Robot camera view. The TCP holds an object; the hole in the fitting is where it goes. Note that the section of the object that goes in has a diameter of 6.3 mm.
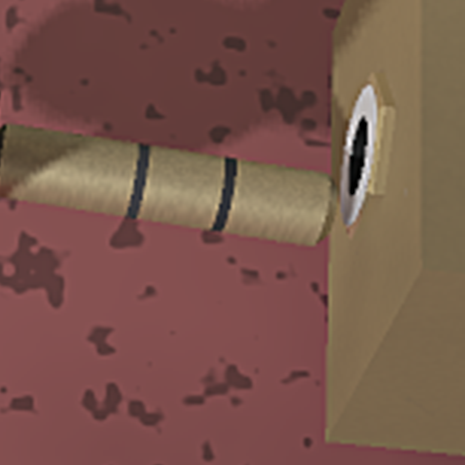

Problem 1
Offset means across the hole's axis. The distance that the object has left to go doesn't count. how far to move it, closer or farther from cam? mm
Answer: farther, 2.1 mm

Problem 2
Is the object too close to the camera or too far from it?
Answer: Too close

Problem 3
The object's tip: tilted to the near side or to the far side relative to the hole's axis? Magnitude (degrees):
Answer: 0°

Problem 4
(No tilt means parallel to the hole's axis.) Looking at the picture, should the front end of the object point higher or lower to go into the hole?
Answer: higher

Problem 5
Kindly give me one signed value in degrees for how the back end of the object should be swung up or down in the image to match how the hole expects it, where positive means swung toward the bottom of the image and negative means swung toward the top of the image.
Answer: +4°
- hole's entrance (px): (357, 156)
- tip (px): (330, 211)
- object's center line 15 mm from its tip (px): (159, 184)
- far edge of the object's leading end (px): (325, 210)
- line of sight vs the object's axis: 79°
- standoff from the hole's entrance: 2.0 mm
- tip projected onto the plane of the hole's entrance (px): (354, 213)
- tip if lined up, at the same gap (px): (334, 154)
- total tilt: 4°
